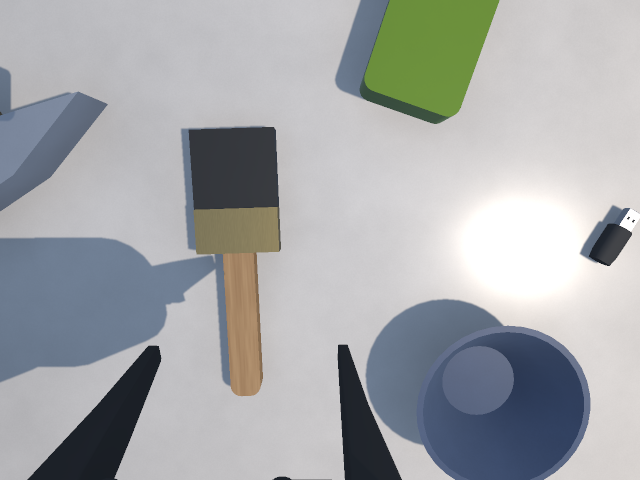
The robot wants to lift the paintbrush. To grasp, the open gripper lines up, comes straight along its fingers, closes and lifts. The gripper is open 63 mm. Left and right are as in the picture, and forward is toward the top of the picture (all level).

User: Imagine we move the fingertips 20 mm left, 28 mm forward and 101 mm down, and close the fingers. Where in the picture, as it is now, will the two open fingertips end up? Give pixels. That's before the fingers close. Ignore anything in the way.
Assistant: (186, 240) and (294, 240)

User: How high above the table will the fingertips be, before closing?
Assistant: 10 mm

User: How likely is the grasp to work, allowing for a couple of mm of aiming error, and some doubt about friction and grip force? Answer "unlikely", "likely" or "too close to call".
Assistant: likely
